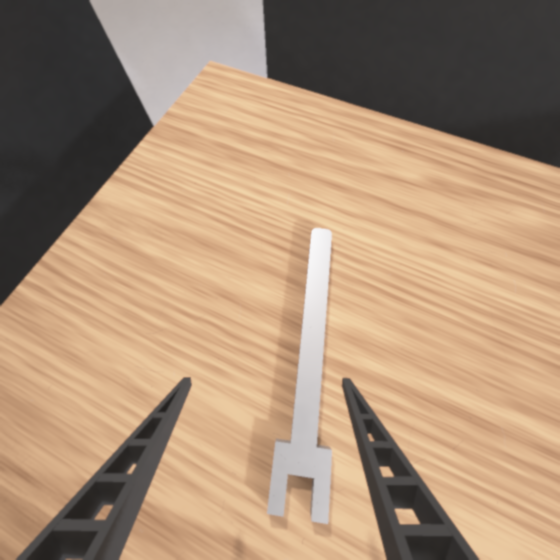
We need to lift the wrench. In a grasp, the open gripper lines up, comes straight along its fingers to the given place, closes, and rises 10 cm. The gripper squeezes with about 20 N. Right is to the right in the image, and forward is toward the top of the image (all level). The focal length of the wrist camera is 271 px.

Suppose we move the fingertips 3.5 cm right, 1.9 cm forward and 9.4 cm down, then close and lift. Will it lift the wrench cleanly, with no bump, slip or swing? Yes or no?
Yes

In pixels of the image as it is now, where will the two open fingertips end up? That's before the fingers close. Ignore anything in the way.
(267, 358) and (359, 358)
